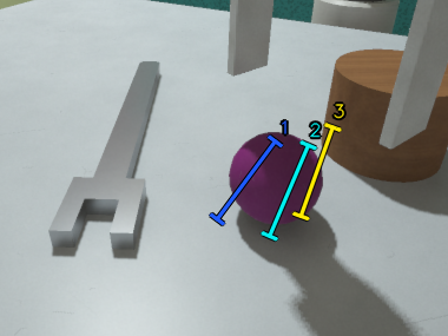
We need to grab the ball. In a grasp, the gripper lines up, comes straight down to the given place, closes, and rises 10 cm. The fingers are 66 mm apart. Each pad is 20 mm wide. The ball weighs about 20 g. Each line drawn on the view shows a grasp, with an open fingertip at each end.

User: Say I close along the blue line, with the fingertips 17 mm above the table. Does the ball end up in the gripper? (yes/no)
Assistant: yes
